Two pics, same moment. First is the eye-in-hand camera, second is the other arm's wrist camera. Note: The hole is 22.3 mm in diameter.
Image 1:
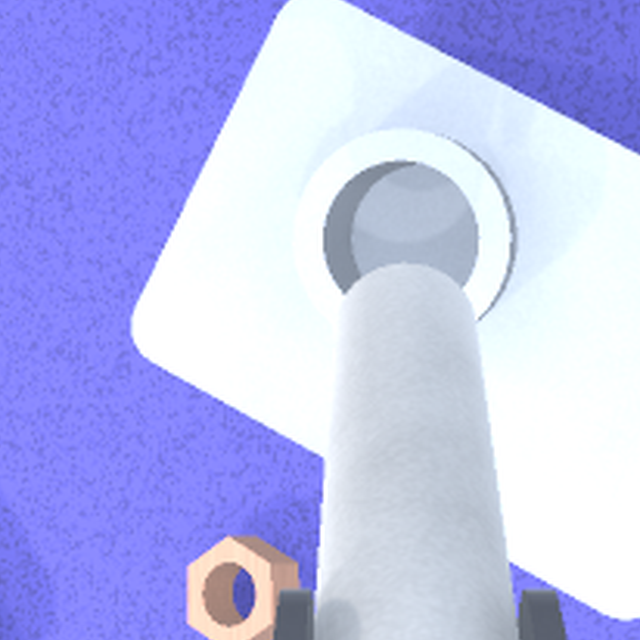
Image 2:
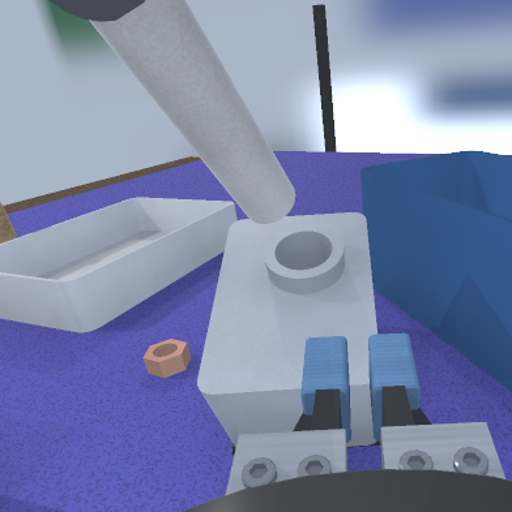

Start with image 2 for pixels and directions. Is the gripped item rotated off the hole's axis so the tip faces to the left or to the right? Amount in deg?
14 deg right
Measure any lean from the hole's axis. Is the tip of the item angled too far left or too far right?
Too far right
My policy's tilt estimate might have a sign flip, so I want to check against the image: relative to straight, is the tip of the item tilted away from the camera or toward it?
The tip is tilted away from the camera.
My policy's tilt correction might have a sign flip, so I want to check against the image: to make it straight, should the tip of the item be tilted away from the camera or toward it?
The tip should be tilted toward the camera.
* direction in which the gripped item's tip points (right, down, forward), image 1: [0.00, -0.41, 0.91]
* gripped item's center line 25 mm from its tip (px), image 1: [408, 417]
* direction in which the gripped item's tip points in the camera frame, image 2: [0.22, 0.35, 0.91]
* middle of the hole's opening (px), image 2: [303, 249]
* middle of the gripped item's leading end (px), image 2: [269, 200]
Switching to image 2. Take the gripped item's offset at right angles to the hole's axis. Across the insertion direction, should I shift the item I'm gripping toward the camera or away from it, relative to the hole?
I should shift it away from the camera.
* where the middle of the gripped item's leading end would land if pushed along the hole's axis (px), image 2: [285, 269]
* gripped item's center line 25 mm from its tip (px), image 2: [232, 146]
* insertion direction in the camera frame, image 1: [0.19, -0.11, 0.98]
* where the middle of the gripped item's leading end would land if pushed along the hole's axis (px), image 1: [443, 314]
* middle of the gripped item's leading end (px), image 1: [405, 330]
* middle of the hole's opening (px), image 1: [400, 240]
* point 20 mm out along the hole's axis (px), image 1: [373, 243]
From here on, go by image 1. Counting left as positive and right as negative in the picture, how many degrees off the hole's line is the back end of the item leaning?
-10°
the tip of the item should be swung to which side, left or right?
right
